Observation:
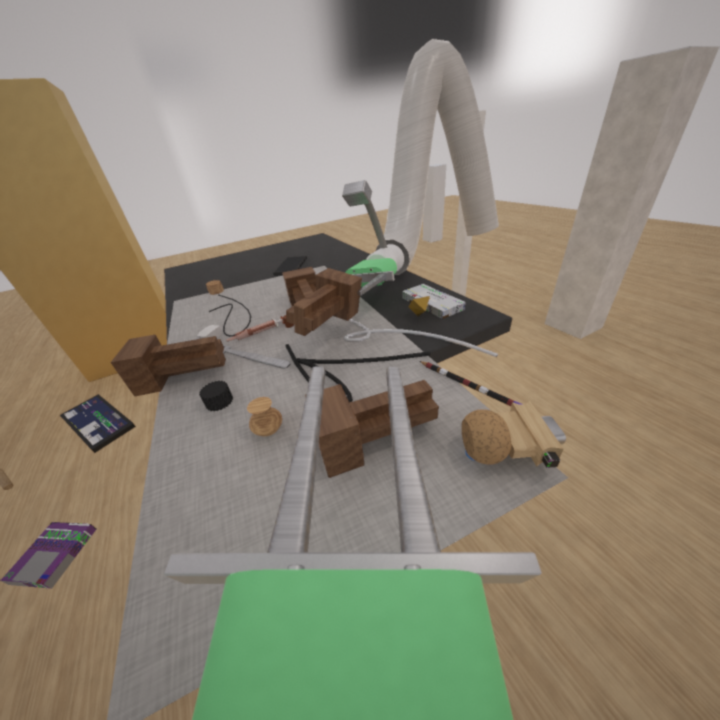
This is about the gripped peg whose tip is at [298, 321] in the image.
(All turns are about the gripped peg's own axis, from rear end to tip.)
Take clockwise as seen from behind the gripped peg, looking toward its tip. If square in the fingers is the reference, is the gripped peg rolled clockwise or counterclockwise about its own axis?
counterclockwise
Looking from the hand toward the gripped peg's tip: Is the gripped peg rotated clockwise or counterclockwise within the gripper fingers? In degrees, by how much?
counterclockwise, 18 degrees
